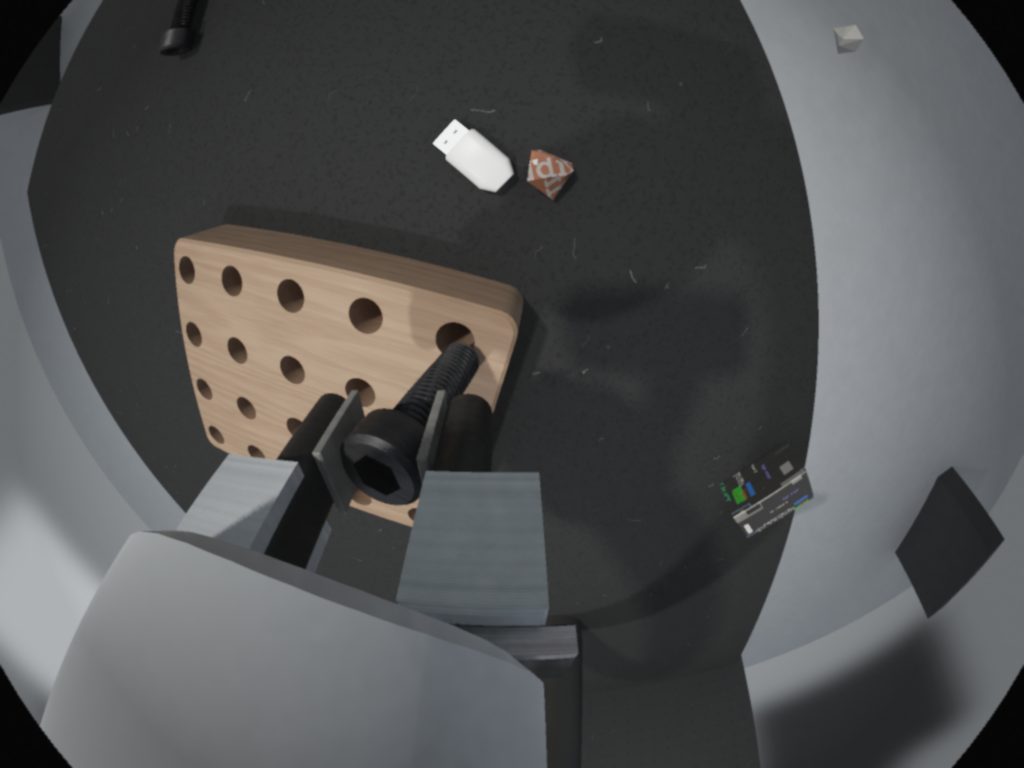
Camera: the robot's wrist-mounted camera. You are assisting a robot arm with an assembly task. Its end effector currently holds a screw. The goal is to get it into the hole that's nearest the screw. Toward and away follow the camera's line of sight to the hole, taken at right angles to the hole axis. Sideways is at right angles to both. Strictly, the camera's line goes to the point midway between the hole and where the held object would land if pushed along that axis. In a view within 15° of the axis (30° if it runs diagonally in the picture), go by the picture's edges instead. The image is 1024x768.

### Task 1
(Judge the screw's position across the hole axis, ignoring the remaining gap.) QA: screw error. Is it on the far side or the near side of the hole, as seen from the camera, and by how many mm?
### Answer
Far side, 4.3 mm
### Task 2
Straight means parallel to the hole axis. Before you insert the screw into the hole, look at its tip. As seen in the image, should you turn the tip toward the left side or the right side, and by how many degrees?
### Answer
The left side, 6.8 degrees
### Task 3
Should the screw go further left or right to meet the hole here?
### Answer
left
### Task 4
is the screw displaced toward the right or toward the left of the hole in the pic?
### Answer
toward the right
